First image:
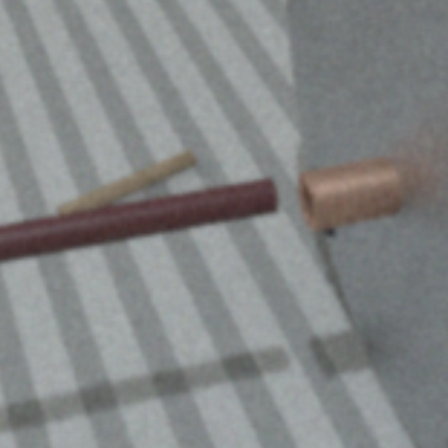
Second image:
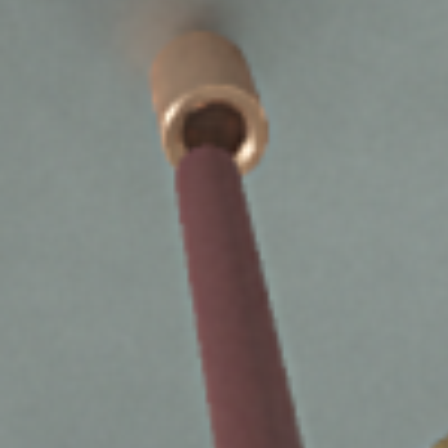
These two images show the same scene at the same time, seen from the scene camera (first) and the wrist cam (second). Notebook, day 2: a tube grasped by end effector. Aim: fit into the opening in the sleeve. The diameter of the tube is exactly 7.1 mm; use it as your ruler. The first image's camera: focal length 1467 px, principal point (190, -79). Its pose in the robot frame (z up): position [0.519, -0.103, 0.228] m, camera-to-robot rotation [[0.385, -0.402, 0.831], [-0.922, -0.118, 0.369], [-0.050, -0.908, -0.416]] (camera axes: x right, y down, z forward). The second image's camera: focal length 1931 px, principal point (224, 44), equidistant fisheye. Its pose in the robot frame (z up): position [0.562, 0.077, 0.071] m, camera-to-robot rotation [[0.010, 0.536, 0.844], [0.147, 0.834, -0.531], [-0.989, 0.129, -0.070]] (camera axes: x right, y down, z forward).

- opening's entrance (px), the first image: (306, 202)
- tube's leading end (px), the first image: (273, 195)
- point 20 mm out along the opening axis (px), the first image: (207, 221)
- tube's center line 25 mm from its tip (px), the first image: (148, 217)
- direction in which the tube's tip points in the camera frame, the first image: [0.97, -0.13, 0.23]
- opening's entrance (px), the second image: (215, 136)
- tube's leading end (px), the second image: (207, 176)
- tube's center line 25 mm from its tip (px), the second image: (227, 283)
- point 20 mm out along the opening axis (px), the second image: (237, 214)
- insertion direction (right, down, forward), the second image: [-0.11, -0.34, 0.93]
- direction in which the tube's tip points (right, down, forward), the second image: [-0.08, -0.33, 0.94]
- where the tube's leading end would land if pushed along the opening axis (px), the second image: (201, 154)
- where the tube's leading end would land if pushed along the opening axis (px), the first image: (303, 189)
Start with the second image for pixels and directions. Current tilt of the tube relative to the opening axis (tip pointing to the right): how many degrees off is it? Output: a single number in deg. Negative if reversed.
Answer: +1
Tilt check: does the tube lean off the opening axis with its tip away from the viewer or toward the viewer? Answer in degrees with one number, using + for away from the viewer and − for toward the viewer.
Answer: +1
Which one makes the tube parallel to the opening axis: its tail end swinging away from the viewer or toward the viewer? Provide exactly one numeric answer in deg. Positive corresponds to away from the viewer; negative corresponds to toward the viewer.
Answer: +1
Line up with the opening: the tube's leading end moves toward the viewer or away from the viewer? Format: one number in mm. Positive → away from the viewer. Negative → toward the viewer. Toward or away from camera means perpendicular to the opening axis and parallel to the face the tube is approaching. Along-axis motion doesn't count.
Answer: -2
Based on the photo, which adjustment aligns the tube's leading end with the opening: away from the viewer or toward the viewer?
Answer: toward
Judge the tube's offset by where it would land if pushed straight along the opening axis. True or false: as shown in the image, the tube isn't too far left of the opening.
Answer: False
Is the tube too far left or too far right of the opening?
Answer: left
